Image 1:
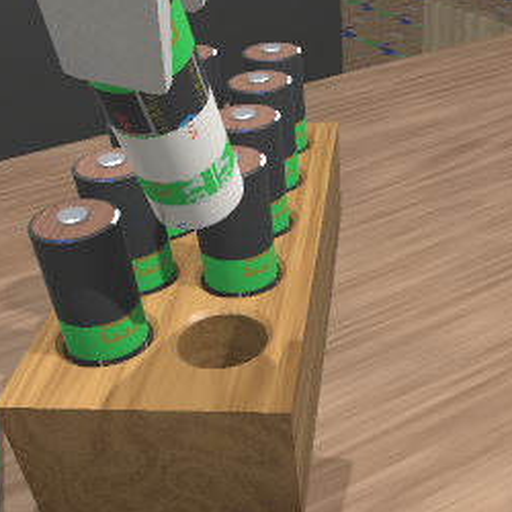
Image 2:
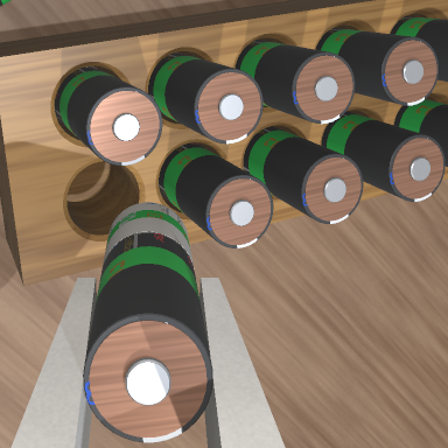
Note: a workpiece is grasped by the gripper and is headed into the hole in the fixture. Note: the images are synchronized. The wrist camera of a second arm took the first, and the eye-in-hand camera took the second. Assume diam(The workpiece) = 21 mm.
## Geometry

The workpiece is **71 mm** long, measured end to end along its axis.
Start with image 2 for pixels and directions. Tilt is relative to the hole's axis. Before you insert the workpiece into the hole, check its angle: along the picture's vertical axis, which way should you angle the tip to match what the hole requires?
Up

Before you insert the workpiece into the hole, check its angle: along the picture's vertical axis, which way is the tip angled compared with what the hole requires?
Down

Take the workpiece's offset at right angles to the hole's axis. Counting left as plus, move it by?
1.1 mm

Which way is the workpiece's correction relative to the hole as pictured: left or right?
Left

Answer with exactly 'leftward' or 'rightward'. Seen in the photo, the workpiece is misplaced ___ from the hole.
rightward

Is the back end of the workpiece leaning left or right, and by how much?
Left, 19°

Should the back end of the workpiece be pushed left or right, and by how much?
Right, 19°
